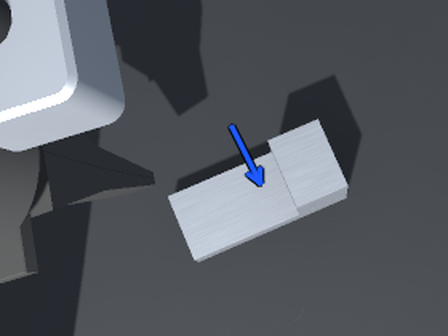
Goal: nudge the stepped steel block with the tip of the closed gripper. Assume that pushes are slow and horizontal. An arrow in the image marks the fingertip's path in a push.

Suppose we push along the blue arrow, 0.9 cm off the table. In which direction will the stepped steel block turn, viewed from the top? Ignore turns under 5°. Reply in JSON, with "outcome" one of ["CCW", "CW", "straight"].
{"outcome": "CCW"}
